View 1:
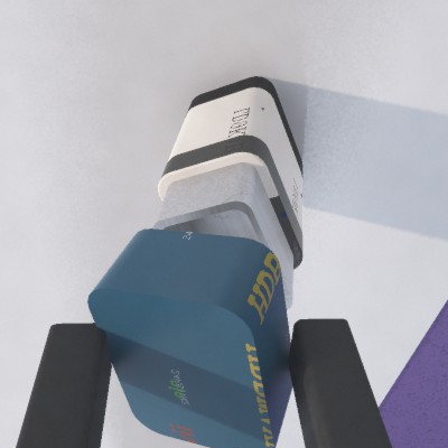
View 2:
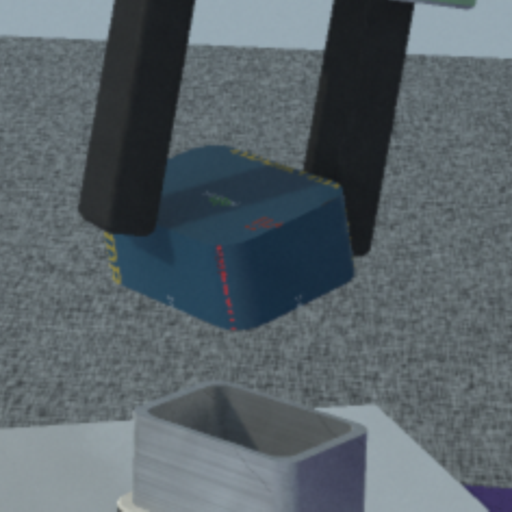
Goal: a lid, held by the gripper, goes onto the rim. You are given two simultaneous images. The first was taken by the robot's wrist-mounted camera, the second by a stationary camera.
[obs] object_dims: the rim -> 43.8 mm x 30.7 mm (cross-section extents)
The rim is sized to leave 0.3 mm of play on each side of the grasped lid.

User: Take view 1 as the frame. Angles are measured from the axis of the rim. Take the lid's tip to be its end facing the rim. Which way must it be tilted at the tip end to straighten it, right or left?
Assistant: left
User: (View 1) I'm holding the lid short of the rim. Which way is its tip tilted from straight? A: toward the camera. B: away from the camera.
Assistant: A
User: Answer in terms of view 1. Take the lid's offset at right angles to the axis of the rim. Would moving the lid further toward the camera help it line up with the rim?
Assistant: No
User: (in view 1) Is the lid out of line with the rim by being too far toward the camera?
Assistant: Yes
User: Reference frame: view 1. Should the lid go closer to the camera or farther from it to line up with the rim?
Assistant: Farther
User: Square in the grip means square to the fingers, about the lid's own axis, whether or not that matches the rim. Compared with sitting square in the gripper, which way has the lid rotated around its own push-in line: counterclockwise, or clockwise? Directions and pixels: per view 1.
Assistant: It has rotated counterclockwise, by 12 degrees.
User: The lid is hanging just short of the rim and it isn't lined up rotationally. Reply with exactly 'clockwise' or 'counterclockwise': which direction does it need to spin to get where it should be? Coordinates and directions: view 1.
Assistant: counterclockwise
